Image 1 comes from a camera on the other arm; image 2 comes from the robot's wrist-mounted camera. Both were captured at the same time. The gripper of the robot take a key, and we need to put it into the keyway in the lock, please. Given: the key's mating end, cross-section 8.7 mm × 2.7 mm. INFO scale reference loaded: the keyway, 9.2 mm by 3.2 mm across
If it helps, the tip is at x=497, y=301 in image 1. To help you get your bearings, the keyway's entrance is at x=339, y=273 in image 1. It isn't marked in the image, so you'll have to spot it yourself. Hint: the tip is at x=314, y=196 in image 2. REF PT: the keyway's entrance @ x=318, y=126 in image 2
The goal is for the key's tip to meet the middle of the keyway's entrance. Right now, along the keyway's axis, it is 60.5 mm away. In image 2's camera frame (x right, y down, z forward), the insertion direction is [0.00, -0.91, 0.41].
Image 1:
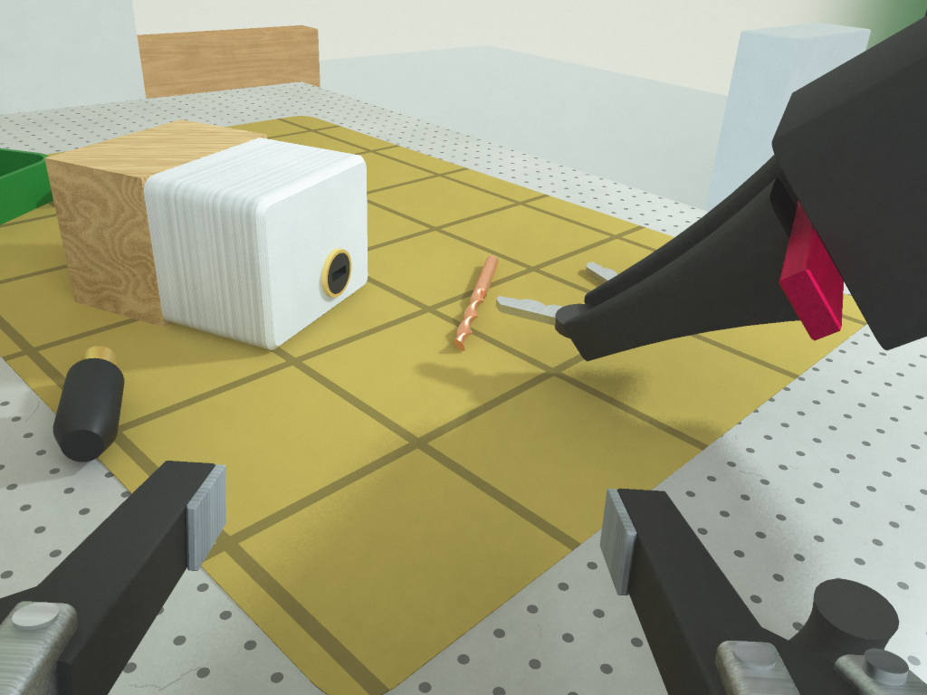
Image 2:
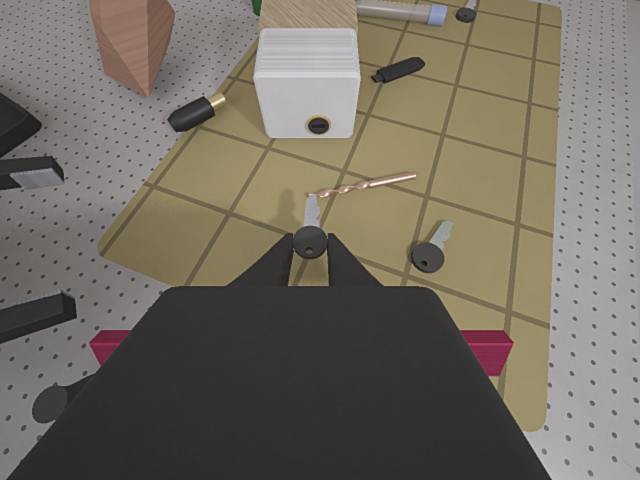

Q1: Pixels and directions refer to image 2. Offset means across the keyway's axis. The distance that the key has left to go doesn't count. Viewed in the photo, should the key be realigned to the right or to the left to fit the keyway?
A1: Right

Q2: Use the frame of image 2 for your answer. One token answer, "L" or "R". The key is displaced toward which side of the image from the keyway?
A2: L

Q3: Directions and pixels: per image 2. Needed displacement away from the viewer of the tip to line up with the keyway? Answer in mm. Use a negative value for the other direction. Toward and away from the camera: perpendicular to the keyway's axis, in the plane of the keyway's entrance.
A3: 5

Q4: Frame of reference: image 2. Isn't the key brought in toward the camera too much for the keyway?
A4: Yes

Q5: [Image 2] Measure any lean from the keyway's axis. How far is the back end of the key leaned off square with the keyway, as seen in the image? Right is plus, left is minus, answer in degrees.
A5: -4°

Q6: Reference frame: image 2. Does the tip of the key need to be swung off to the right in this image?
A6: No.
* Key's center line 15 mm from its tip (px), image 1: x=540, y=311
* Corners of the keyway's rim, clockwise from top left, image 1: x=331, y=273, x=345, y=264, x=345, y=273, x=332, y=282
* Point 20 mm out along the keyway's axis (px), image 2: x=318, y=148
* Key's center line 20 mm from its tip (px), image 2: x=311, y=226
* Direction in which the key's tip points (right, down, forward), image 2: [0.07, -0.90, 0.43]
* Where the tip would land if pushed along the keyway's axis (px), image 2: x=315, y=120
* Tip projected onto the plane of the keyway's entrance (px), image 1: x=335, y=263
